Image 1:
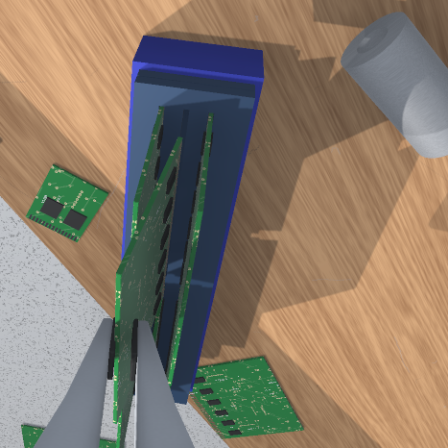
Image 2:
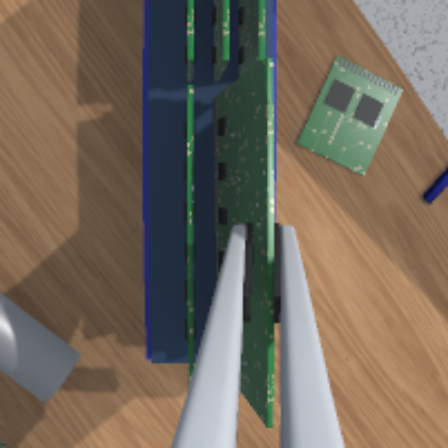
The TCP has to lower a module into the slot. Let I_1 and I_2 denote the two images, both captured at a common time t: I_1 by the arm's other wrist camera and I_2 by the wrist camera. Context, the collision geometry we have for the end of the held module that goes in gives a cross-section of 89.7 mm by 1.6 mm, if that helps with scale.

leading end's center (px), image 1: (169, 226)
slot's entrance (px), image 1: (173, 203)
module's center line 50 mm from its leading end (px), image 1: (131, 325)
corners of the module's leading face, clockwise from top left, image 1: (177, 141), (182, 142), (163, 291), (160, 290)
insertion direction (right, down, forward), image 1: [0.15, -0.63, 0.76]
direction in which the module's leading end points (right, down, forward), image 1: [0.30, -0.66, 0.69]
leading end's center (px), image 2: (217, 229)
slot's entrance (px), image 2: (215, 223)
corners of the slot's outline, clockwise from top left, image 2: (213, 102), (219, 102), (218, 338), (212, 338)
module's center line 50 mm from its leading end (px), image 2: (255, 242)
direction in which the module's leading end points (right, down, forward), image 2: [-0.21, -0.04, 0.98]
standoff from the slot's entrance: 15.6 mm
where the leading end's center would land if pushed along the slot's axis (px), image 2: (215, 223)
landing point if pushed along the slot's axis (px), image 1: (173, 203)
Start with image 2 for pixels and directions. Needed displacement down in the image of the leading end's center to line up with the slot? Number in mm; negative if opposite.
0.1
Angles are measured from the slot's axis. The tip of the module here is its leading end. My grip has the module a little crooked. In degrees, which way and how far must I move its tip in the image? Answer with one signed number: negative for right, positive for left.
-8°
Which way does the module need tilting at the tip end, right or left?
Right
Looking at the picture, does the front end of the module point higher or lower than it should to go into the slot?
lower
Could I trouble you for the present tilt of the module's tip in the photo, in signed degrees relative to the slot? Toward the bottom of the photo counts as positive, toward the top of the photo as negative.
+5°
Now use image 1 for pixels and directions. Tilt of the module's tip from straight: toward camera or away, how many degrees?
Toward, 5°
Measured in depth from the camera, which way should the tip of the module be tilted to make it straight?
Away from the camera
